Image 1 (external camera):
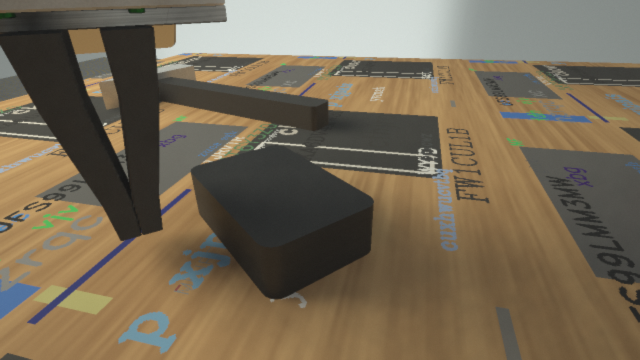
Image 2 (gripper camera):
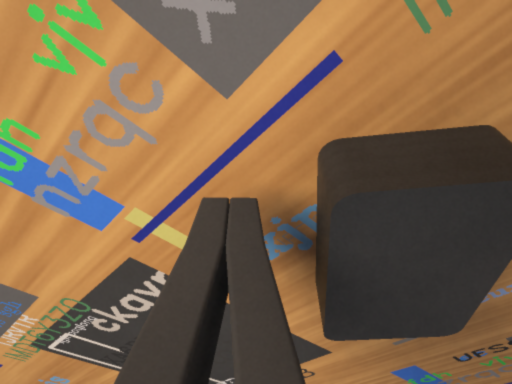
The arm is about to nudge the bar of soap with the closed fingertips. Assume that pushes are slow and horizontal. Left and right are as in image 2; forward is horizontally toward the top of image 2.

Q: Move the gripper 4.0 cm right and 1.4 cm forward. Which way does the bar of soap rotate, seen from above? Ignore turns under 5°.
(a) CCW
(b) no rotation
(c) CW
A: c

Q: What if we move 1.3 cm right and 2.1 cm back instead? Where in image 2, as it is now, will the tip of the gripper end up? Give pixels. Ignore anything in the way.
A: (269, 265)
